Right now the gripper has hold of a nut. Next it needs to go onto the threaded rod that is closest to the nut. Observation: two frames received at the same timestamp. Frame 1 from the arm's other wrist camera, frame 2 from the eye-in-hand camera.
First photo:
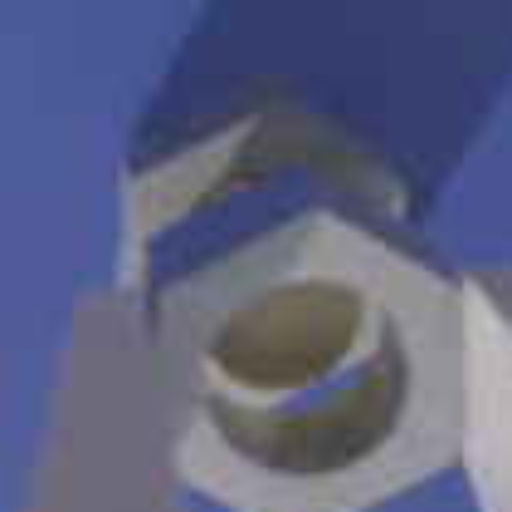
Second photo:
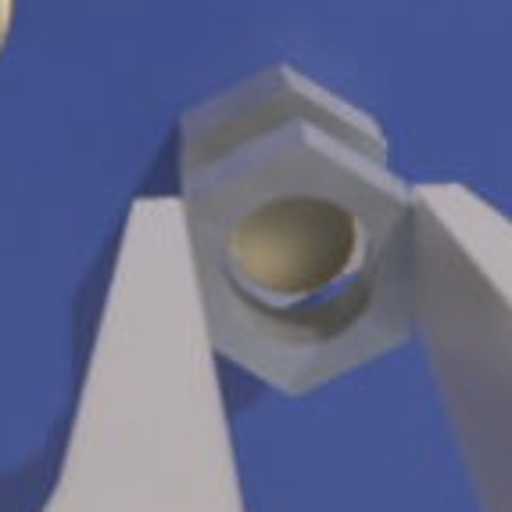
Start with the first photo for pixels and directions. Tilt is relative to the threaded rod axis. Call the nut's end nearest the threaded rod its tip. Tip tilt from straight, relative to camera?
4° toward the camera.
